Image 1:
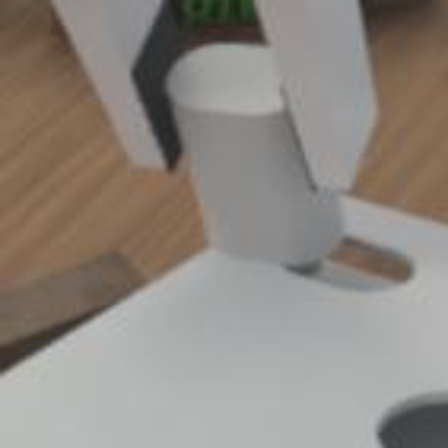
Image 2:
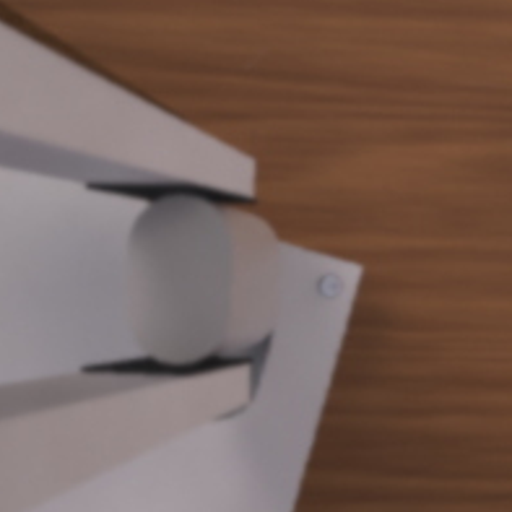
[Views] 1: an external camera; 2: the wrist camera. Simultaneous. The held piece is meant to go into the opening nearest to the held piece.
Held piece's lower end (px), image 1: x=276, y=228
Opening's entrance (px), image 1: x=345, y=261
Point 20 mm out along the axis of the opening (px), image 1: x=344, y=158
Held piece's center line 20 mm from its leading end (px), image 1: x=256, y=147
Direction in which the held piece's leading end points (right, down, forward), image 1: [0.20, 0.66, 0.72]
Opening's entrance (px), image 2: x=221, y=353
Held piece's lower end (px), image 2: x=236, y=280
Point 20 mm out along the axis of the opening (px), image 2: x=229, y=365
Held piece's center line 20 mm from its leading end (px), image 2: x=207, y=279
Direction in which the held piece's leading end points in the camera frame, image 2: [0.12, 0.03, 0.99]
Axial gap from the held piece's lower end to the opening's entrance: 3.1 mm
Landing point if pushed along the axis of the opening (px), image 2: x=235, y=279
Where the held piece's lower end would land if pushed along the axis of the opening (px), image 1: x=276, y=243
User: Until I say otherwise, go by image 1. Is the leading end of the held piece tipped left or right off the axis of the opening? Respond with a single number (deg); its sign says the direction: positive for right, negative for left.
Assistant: +8.4
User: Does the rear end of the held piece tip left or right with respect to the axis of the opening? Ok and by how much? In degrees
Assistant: 8.4° left
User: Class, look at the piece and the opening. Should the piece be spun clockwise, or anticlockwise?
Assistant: clockwise
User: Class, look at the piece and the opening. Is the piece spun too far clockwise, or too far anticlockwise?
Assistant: anticlockwise
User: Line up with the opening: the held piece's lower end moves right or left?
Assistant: Right
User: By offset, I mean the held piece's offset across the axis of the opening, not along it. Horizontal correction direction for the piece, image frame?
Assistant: right
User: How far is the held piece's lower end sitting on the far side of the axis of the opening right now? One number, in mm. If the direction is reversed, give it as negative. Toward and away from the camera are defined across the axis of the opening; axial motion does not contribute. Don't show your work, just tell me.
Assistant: +7.3
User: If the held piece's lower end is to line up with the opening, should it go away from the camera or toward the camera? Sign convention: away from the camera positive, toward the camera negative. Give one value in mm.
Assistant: -7.3
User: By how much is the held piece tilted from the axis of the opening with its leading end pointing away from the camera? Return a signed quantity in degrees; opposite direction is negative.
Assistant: +17.6
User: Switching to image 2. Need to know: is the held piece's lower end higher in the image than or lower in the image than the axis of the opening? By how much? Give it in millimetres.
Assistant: 14.1 mm higher
